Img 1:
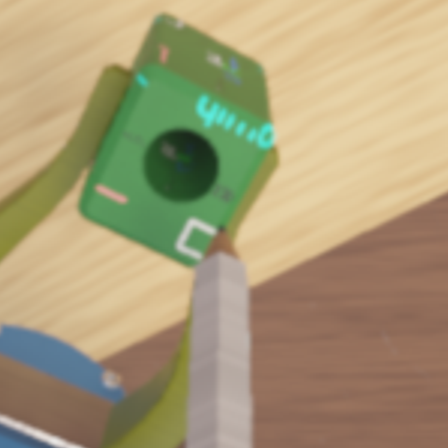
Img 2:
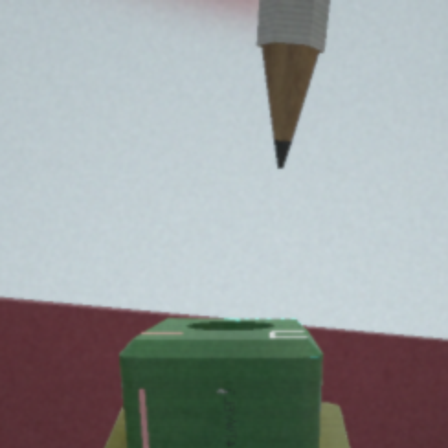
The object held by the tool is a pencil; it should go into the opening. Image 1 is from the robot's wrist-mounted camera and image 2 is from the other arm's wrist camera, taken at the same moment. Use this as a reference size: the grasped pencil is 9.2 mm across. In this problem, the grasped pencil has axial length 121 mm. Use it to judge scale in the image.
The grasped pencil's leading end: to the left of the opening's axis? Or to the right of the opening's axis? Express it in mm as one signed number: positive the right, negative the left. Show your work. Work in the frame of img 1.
Leading end at x=221, y=227, opening at x=181, y=166
Gap along the axis ≈ 22.3 mm
Pushed straight in, it lands at x=221, y=180
Its miss has a component of 41.1 px to the right
Scale that way ≈ 5.59 px/mm
Offset = 41.1 / 5.59 = 7.4 mm
Answer: 7.4
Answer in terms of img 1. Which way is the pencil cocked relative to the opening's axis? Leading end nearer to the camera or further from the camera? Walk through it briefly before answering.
If it were straight, the pencil would be seen about 22° from end-on
It's seen about 32° from end-on
Its rear end leans 32 - 22 = 10° further from the camera, so its leading end points nearer to the camera
Answer: Nearer
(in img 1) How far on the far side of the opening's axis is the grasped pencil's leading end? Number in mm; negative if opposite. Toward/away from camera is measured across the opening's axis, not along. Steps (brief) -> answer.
Img 1: leading end at x=221, y=227, opening at x=181, y=166
Img 2: leading end at x=280, y=168, opening at x=230, y=325
Let g be the gap along the axis, d the offset away from img 1's camera, and s the offset to the right in img 1
s ≈ 7.4 mm
In img 1 it looks 8.8 mm out along the axis: 0.32 g + 0.95 d - 0.06 s = 8.8
In img 2 it looks 22.2 mm out along the axis: 0.99 g - 0.1 d + 0.04 s = 22.2
Solving: g = 22.3 mm, d = 2.2 mm
Answer: 2.2
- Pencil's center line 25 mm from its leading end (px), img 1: x=220, y=320
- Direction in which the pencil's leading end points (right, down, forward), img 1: [-0.01, -0.67, 0.75]
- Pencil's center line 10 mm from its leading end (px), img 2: x=287, y=86
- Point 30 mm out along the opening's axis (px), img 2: x=226, y=106
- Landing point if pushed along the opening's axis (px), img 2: x=279, y=324
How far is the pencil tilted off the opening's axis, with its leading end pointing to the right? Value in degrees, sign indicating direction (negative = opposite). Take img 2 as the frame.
-4
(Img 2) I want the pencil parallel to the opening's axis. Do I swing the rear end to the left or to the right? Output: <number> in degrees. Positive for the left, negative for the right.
4
